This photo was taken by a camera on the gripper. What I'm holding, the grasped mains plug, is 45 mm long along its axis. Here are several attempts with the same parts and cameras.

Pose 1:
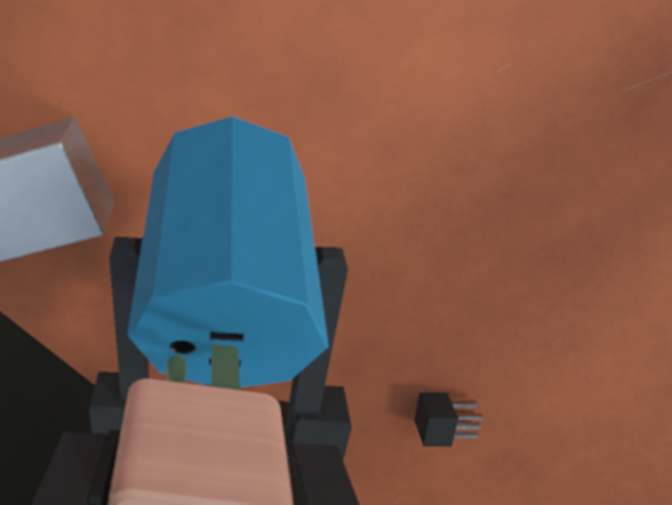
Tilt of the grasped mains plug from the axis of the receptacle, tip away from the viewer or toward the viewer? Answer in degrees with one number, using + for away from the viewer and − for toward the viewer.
18
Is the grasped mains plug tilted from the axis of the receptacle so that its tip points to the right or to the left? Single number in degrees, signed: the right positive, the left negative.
-1
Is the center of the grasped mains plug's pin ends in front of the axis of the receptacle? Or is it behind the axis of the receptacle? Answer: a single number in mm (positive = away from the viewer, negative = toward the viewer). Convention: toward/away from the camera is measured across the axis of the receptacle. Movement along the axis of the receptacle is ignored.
-2

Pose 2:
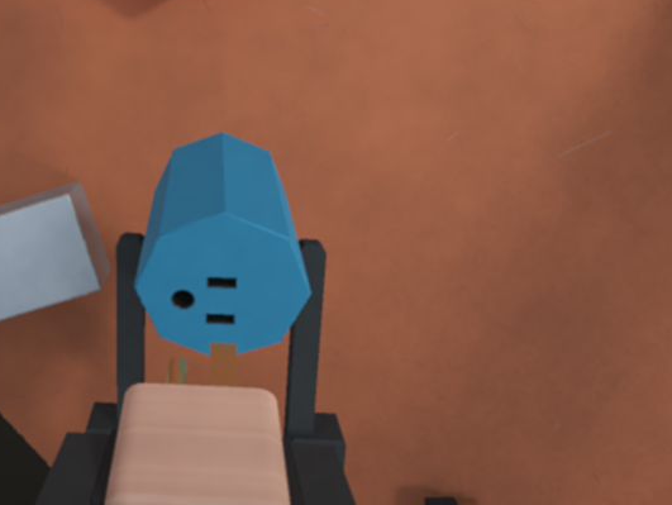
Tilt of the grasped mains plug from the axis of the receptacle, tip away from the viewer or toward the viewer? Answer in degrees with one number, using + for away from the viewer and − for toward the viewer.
0
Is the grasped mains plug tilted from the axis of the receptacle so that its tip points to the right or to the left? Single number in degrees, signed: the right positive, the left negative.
0
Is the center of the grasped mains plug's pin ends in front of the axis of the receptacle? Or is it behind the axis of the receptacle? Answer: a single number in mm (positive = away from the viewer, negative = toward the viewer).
0

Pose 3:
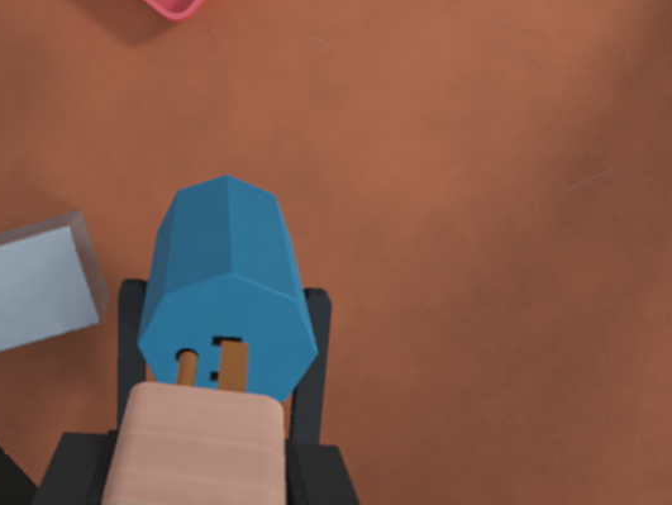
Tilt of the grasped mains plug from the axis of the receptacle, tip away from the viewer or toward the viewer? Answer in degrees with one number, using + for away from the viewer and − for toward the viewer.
-4
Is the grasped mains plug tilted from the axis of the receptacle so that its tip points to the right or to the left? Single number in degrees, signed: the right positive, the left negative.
5
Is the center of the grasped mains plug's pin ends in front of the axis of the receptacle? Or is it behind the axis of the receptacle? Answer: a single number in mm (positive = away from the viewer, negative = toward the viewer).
-15

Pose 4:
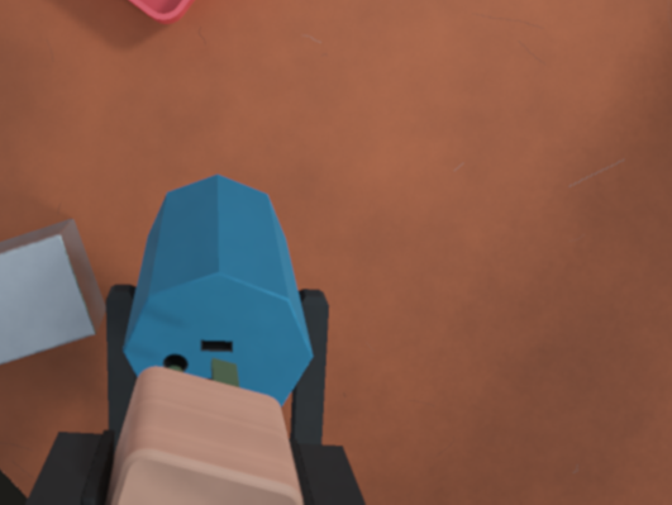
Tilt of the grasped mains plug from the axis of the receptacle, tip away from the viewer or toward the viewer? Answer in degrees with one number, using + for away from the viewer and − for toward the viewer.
10
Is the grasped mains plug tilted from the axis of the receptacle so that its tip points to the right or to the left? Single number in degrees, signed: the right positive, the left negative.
-2
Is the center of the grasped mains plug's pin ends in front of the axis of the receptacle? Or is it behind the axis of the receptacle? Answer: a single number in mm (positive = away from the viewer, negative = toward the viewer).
-4

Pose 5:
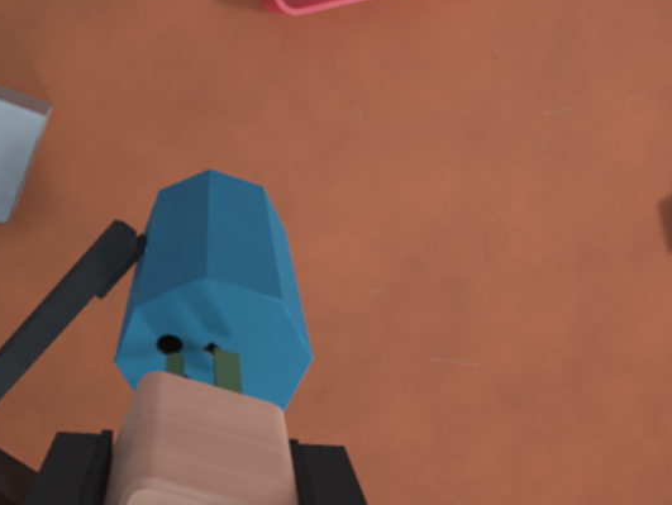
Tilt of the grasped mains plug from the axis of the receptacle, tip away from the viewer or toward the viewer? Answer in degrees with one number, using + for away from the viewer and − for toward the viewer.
2
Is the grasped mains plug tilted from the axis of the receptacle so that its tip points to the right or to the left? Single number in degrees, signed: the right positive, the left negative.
-1
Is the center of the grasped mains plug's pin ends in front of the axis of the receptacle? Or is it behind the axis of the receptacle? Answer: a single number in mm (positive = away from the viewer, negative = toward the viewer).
0

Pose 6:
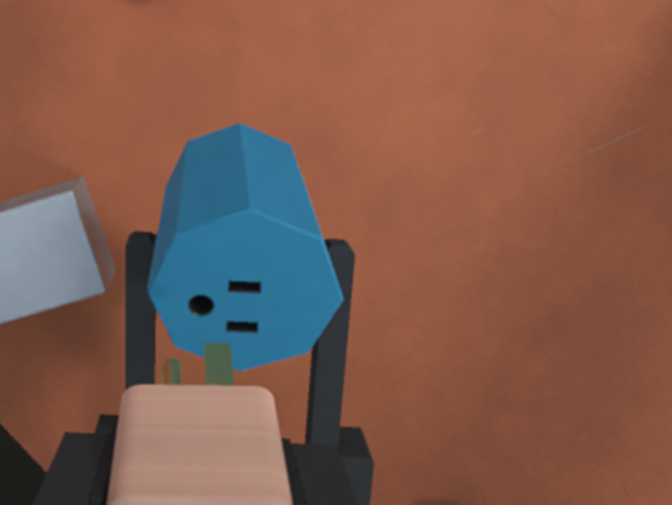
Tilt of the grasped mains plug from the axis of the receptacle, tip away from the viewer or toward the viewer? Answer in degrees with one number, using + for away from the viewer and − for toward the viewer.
0
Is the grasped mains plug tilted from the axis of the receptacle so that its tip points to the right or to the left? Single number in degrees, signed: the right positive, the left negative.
-2
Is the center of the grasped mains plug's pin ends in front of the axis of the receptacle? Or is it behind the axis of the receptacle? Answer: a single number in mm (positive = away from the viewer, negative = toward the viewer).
9

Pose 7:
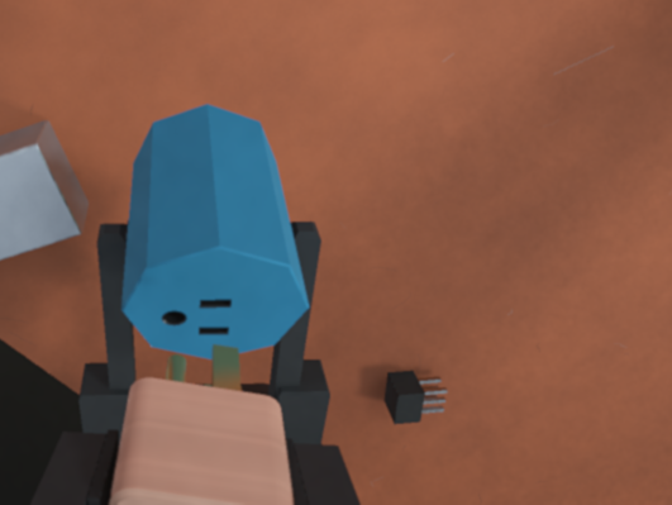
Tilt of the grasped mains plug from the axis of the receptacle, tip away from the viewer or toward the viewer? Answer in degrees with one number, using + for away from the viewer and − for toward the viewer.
17
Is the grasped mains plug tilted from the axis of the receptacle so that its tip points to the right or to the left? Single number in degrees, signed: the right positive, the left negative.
3
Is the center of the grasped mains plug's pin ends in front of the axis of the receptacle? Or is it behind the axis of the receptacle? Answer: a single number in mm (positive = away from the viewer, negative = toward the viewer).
-3

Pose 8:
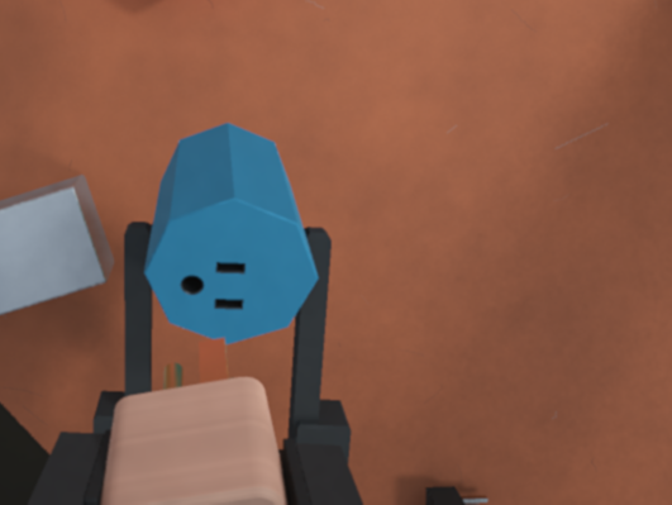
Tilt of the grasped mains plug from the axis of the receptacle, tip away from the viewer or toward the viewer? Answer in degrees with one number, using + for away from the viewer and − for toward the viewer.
0
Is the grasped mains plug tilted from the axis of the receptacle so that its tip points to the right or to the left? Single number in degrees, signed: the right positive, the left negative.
-2
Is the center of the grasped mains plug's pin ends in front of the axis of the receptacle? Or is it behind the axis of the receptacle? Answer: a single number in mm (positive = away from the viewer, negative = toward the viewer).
3
